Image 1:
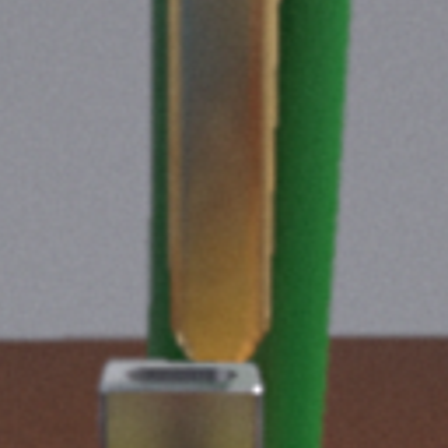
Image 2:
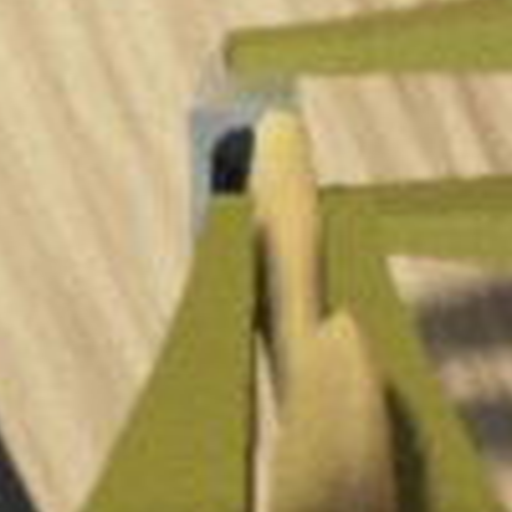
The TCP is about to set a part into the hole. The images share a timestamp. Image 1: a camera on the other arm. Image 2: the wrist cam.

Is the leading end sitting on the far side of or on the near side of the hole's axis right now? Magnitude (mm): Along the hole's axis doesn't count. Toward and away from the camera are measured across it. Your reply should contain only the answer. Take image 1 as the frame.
Near side, 4 mm

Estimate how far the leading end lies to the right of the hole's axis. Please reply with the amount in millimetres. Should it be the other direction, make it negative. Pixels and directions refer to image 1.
5

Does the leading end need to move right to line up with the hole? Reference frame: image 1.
No

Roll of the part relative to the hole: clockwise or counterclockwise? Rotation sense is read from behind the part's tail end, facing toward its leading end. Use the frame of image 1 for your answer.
Clockwise

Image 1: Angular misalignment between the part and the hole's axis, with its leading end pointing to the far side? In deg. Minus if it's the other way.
1

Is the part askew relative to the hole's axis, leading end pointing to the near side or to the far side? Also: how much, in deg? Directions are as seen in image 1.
Far side, 1 degree
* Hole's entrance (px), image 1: [180, 374]
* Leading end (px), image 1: [218, 358]
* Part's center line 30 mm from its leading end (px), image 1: [222, 85]
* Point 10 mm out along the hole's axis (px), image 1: [180, 291]
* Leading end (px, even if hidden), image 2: [277, 151]
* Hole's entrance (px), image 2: [245, 183]
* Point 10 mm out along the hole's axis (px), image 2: [244, 204]
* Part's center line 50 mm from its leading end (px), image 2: [290, 281]
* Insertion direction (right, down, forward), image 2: [-0.05, -0.23, 0.97]
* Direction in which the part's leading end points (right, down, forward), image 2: [-0.07, -0.23, 0.97]
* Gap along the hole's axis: 3 mm
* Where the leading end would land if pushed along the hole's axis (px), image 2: [277, 146]
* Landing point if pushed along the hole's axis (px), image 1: [218, 382]

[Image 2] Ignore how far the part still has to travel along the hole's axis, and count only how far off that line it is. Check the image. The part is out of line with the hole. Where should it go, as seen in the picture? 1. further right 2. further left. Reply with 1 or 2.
2

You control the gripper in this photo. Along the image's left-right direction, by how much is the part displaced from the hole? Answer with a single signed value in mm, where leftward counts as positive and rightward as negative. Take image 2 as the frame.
-4 mm
